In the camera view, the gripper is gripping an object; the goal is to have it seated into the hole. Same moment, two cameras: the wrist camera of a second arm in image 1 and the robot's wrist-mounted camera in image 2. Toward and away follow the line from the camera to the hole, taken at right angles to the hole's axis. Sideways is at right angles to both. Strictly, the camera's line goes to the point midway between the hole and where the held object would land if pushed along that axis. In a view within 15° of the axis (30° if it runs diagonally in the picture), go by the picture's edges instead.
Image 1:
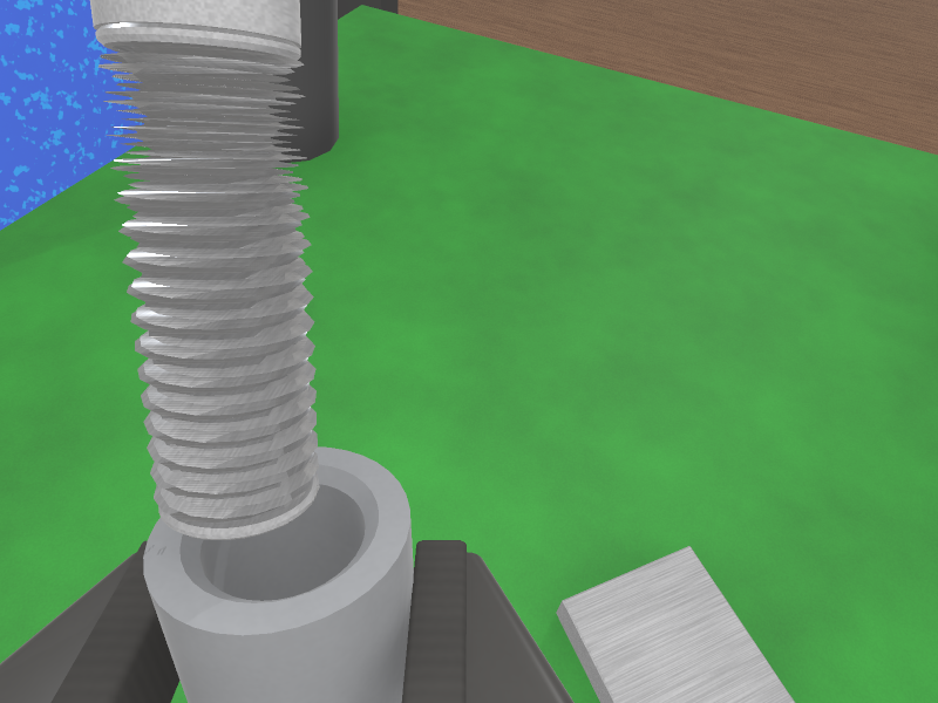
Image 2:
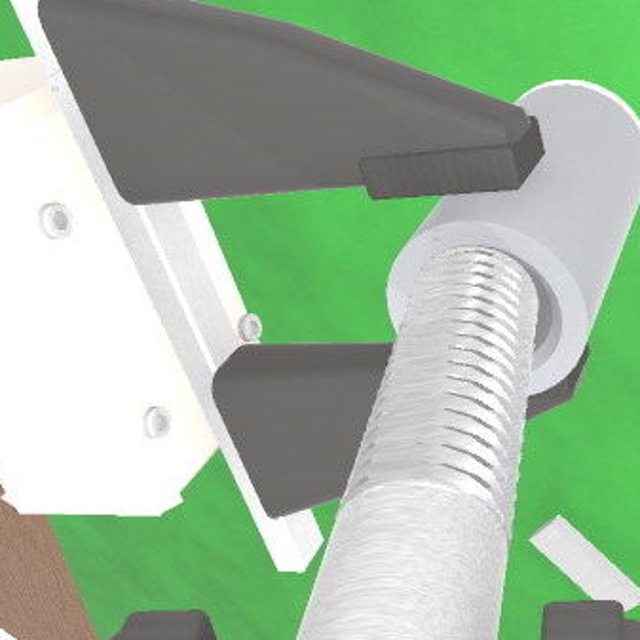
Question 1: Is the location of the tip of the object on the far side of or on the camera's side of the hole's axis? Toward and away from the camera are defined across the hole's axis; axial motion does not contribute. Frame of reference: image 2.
Camera's side

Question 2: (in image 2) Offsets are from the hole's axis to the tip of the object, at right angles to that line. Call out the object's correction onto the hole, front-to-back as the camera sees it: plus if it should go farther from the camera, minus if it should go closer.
+4 mm

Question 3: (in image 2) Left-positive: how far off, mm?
2 mm

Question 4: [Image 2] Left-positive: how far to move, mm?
-2 mm

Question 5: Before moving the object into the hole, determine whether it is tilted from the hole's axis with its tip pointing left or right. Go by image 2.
Left

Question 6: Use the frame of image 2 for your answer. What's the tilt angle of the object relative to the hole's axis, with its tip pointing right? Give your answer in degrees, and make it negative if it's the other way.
-9
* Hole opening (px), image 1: [282, 524]
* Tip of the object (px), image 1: [241, 497]
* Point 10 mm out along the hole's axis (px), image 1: [268, 447]
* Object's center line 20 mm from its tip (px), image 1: [225, 310]
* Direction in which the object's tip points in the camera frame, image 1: [-0.04, 0.95, 0.32]
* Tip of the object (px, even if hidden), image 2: [476, 298]
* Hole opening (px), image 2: [486, 314]
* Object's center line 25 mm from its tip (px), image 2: [448, 424]
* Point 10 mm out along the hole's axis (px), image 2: [462, 356]
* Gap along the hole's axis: 3 mm
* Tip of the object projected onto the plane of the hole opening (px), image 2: [483, 286]
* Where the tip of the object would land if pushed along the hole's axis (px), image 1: [246, 519]

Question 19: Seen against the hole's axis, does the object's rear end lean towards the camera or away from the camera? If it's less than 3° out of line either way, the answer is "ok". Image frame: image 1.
Away

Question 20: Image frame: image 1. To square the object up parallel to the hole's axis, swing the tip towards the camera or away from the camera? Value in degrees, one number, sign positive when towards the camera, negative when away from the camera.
-8
